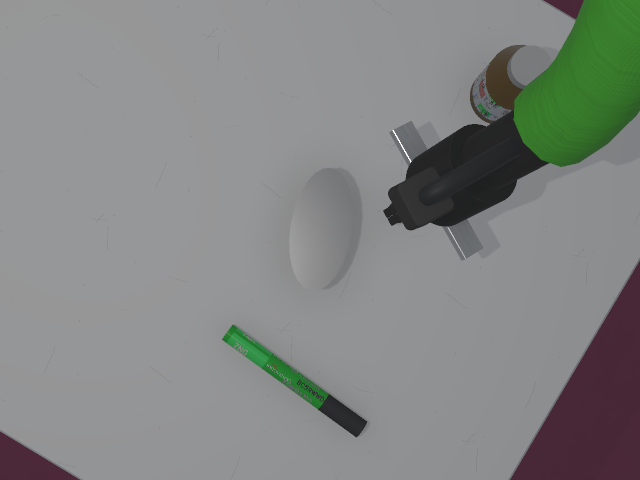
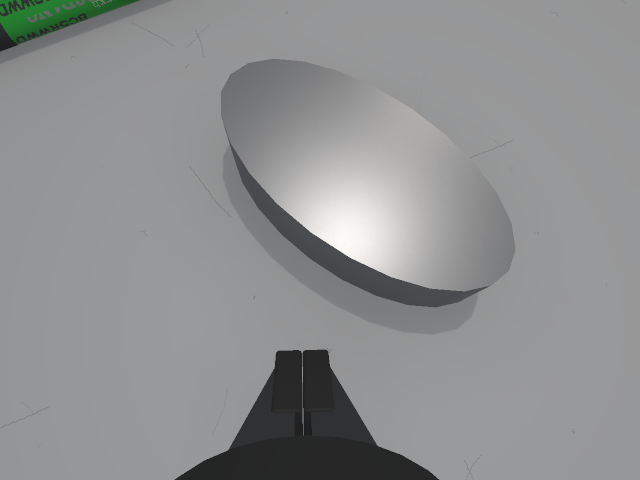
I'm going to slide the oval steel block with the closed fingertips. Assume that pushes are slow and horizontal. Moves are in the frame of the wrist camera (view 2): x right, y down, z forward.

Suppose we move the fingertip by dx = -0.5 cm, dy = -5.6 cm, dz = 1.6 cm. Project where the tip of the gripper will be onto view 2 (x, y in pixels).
(289, 194)

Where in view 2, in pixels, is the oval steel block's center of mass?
(357, 187)

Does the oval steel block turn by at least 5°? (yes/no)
yes
